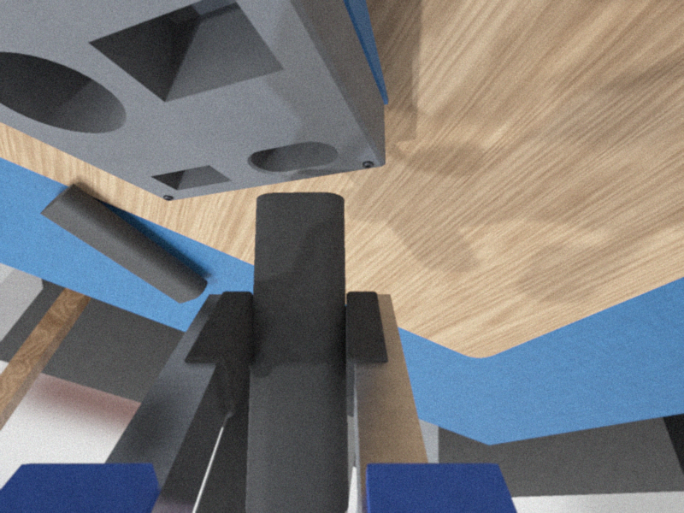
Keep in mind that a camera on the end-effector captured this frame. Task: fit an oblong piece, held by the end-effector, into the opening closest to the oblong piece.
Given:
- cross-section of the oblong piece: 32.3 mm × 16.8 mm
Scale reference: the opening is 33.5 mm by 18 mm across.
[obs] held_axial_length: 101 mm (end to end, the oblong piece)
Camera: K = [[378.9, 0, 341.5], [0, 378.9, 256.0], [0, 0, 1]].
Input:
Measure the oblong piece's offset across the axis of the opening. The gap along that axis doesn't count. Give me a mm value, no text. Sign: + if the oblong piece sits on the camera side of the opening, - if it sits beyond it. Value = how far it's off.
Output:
-4.3
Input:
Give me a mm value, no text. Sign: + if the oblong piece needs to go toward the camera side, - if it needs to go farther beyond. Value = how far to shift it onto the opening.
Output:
4.3
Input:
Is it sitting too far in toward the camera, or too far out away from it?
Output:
Too far out away from it
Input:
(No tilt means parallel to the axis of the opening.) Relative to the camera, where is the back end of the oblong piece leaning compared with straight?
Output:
Away from the camera
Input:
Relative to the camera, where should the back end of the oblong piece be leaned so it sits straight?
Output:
Toward the camera
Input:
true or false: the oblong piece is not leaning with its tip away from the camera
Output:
true
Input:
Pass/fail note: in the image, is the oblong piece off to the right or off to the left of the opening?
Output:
Off to the right
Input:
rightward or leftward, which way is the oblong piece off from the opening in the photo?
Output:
rightward
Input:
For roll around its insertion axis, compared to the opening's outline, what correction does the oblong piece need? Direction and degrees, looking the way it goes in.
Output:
Counterclockwise 19.8°
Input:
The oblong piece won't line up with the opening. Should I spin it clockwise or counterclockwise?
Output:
Spin it 19.8° counterclockwise.
